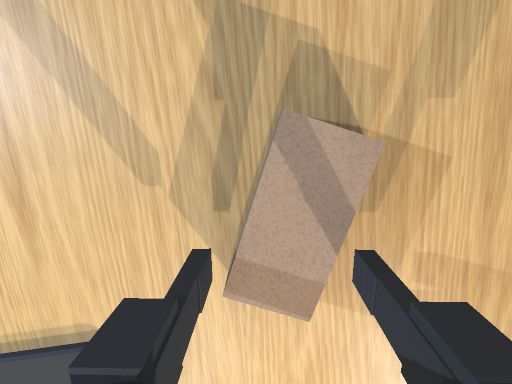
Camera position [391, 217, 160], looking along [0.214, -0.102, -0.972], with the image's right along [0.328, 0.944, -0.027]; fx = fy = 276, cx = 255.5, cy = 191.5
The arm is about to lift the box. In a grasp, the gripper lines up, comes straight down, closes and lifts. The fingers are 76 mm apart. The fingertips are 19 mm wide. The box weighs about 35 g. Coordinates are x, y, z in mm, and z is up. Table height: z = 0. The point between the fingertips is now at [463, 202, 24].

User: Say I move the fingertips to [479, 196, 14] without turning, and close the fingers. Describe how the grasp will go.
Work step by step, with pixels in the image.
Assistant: Open fingertips: [214, 281] and [343, 282]
Their height above the table: 14 mm
Way in: clear.
The fingers overlap it by 12 mm from their tips.
Width at the pads: 56 mm
Once gripped, the pads press on it about 10° from head-on.
Weight: about 35 g
Center of mass: [294, 217], 42 mm horizontally from the middle of where it's gripped
The pads can hold that.
Answer: It's held firmly, and lifts cleanly.

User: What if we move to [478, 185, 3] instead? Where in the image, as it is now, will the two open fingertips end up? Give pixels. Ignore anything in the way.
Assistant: [200, 275] and [321, 276]
